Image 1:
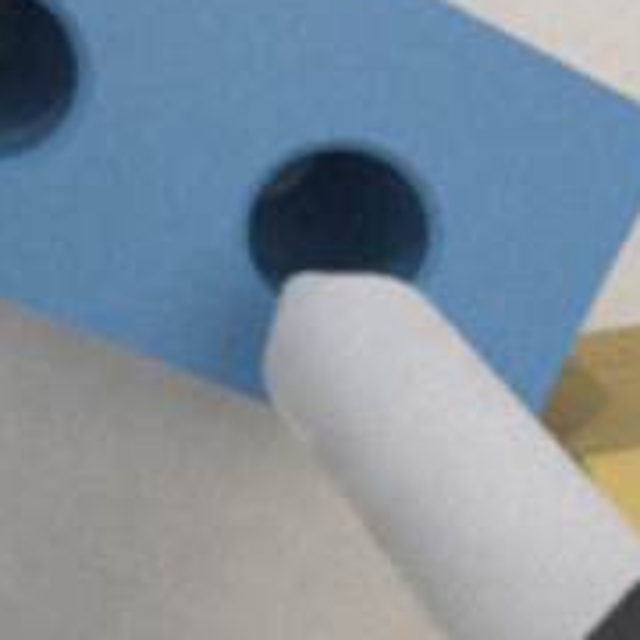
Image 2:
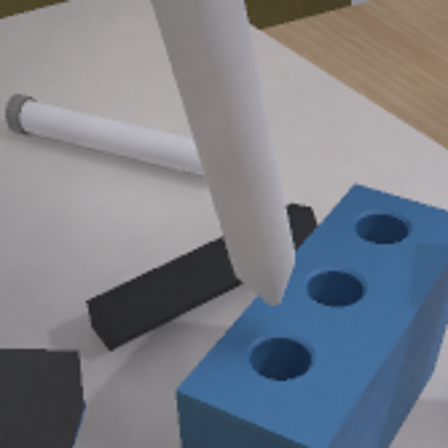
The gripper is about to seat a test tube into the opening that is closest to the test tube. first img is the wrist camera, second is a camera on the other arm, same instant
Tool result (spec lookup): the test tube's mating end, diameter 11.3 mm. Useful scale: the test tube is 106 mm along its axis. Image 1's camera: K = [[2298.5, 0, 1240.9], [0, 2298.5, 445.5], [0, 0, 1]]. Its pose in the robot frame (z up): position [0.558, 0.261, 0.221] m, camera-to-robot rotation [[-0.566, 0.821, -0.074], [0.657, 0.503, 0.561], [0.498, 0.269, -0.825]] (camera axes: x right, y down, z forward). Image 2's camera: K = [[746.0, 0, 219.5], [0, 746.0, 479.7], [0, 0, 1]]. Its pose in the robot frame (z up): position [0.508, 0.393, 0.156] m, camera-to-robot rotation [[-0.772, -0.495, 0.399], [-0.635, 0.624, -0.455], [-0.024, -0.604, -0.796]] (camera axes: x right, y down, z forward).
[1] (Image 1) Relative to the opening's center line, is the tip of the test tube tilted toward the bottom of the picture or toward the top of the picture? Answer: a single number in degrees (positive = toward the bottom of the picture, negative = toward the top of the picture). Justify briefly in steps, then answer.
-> Tip at (304, 294)
30 mm back along its center line: (474, 503)
If it were straight, that would be at (392, 410)
The difference has a component of 109.2 px toward the bottom of the picture
At about 17.01 px/mm, that's 109.2 / 17.01 = 6.4 mm
Its tail end leans asin(6.4 / 30) = 12° that way, so its tip points toward the top of the picture
Final answer: -12

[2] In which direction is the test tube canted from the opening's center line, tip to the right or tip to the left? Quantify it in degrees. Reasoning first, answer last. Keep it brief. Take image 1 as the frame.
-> Tip at (304, 294)
30 mm back along its center line: (474, 503)
If it were straight, that would be at (392, 410)
The difference has a component of 75.0 px to the right
At about 18.61 px/mm, that's 75.0 / 18.61 = 4.0 mm
Its tail end leans asin(4.0 / 30) = 8° that way, so its tip points to the left
Final answer: Left, 8°

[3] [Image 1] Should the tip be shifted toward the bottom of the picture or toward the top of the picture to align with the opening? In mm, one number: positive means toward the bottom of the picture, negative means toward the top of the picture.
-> -1.3
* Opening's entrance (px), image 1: (341, 236)
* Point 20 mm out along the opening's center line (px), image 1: (397, 297)
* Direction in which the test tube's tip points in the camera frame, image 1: [-0.60, -0.44, 0.67]
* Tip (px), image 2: (274, 300)
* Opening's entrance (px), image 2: (280, 355)
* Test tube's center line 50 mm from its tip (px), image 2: (209, 46)
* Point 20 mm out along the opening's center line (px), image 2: (285, 272)
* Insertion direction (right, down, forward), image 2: [0.02, 0.60, 0.80]
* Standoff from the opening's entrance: 10.4 mm
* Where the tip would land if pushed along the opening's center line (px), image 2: (272, 341)
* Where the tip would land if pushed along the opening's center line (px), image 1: (280, 262)
